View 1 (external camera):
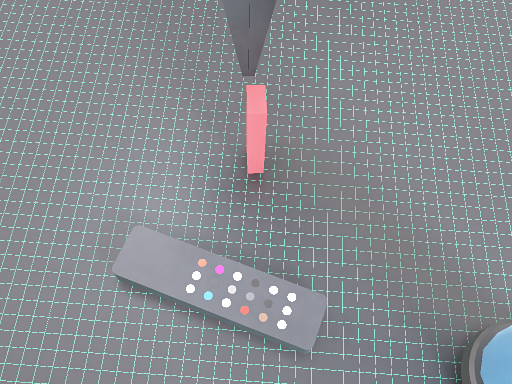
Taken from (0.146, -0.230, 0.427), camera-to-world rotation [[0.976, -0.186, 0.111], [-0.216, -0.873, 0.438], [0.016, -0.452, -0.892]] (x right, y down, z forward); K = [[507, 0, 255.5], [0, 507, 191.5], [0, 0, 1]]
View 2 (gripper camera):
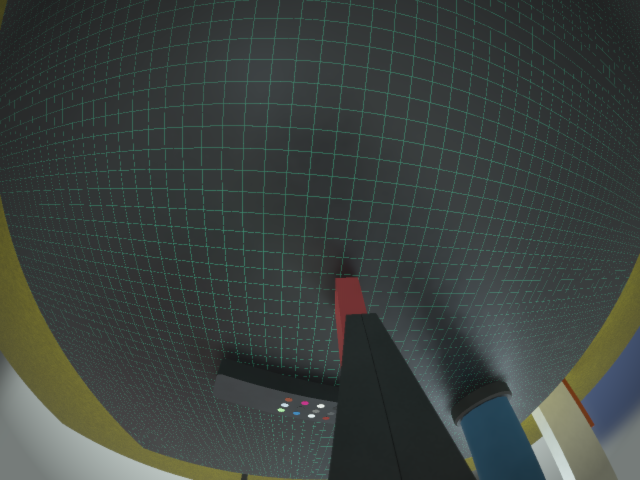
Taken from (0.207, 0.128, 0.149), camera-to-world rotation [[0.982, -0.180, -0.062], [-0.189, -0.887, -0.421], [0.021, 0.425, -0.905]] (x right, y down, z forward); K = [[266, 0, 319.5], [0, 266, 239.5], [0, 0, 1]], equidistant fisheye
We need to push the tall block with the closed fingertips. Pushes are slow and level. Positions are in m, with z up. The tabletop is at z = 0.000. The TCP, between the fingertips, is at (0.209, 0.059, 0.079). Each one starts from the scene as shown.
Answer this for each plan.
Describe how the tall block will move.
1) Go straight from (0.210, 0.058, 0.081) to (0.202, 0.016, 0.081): It starts to tip over.
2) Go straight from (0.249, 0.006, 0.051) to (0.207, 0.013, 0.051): It starts to tip over.
